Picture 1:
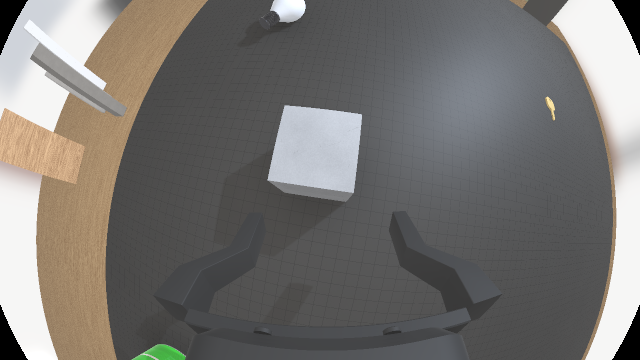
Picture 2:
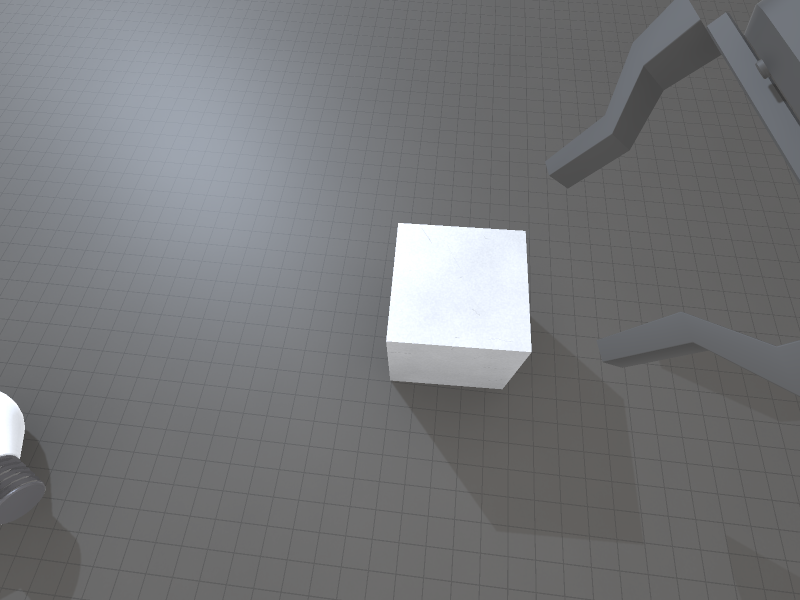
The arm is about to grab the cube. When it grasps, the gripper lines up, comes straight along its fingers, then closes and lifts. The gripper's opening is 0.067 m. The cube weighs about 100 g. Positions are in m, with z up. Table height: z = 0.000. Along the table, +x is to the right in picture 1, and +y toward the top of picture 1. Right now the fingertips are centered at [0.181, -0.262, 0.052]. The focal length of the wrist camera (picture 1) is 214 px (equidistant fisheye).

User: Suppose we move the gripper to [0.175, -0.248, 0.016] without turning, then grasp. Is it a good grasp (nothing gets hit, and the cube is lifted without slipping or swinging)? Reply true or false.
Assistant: false

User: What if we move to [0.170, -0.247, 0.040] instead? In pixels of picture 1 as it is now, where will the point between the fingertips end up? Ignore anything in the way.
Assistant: [307, 197]

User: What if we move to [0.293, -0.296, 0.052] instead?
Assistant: [496, 264]

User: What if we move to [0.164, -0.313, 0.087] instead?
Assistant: [283, 347]
